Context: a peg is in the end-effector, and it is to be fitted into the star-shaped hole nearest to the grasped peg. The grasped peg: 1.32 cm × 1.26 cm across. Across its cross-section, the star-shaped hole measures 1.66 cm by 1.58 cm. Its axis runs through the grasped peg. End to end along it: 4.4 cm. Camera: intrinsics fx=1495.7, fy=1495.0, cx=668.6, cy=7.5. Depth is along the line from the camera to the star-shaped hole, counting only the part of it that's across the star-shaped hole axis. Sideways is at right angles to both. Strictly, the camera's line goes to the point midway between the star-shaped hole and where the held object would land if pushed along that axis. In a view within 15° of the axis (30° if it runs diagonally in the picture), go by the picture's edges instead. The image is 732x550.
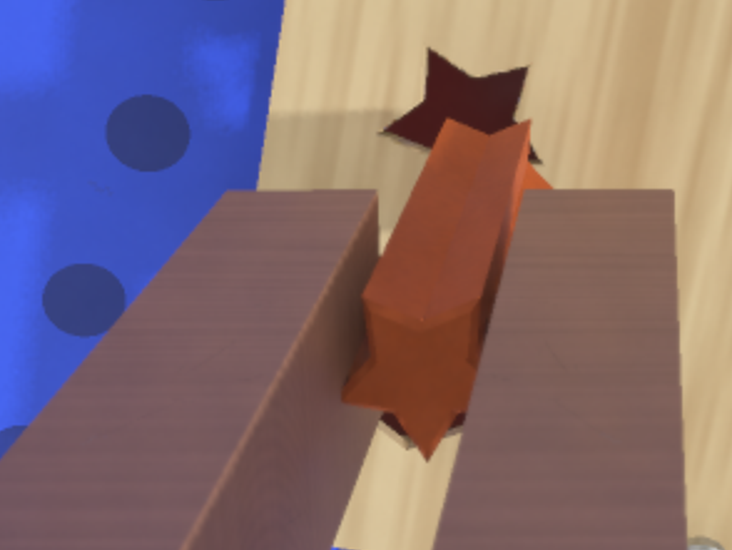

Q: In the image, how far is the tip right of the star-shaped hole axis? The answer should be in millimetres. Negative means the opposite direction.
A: +4.0

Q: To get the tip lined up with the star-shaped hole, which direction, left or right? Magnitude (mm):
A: left, 4.0 mm
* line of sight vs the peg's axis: 19°

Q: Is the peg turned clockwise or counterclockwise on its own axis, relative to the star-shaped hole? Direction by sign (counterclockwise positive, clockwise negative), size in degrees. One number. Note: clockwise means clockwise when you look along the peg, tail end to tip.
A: +11

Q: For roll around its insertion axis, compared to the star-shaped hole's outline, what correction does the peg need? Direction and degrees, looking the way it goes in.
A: Clockwise 11°
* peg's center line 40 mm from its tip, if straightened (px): (431, 349)

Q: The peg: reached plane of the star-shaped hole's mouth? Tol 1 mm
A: no

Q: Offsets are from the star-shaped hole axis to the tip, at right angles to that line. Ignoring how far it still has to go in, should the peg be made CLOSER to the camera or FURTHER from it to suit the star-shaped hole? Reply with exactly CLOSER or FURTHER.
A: CLOSER

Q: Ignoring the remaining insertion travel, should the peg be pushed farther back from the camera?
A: No.
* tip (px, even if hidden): (491, 171)
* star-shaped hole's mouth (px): (465, 124)
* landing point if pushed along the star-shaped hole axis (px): (495, 160)
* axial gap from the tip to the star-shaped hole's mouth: 3.5 mm
